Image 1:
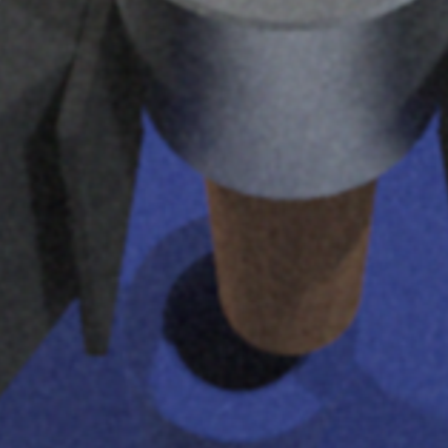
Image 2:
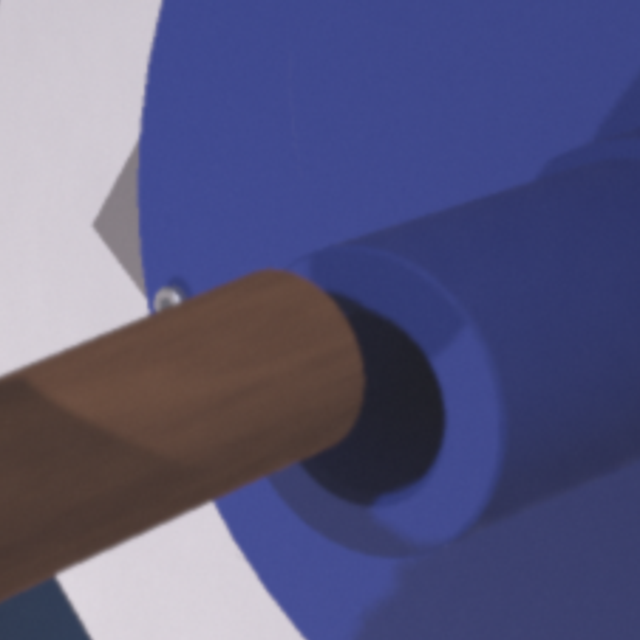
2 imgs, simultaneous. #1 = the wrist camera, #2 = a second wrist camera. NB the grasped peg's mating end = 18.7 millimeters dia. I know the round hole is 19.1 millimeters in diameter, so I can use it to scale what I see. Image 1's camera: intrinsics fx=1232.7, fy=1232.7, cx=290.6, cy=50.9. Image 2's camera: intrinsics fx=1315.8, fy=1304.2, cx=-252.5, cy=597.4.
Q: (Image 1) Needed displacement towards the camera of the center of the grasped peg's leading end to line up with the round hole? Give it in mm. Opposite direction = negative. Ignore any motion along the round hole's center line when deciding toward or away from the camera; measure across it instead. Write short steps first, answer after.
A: Image 1: tip at [291, 284], round hole at [240, 319]
Image 2: tip at [285, 361], round hole at [354, 407]
Let g be the gap along the axis, d the offset away from image 1's camera, and s the offset to the right in image 1
s ≈ 5.9 mm
In image 1 it looks 5.3 mm out along the axis: 0.32 g + 0.95 d - 0.05 s = 5.3
In image 2 it looks 4.2 mm out along the axis: 0.71 g + 0.52 d - 0.48 s = 4.2
Solving: g = 7.4 mm, d = 3.4 mm
Answer: 3.4
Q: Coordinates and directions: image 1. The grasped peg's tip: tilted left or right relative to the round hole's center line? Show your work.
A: Tip at [291, 284]
50 mm back along its center line: [291, 103]
If it were straight, that would be at [329, 105]
The difference has a component of 38.5 px left
At about 10.35 px/mm, that's 38.5 / 10.35 = 3.7 mm
Its rear end leans asin(3.7 / 50) = 4° that way, so its tip points right
Answer: right
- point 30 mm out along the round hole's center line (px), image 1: [250, 235]
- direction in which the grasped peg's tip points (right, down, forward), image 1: [0.00, 0.51, 0.86]
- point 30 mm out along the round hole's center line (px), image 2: [116, 497]
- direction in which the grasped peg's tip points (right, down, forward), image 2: [0.88, -0.39, 0.29]
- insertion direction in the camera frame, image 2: [0.89, -0.33, 0.33]
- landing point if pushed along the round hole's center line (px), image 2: [340, 342]
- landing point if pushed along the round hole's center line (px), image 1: [287, 303]
